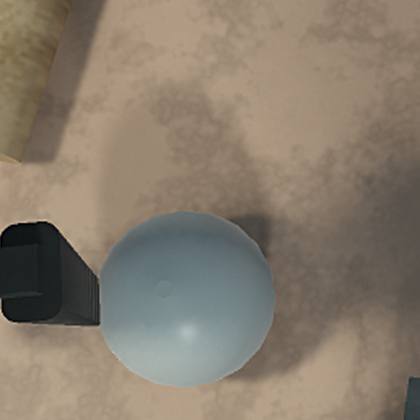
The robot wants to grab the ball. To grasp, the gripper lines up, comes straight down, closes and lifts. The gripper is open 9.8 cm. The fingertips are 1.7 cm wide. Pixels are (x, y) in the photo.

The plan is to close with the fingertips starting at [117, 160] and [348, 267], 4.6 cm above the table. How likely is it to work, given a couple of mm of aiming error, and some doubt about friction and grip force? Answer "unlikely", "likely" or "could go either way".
unlikely
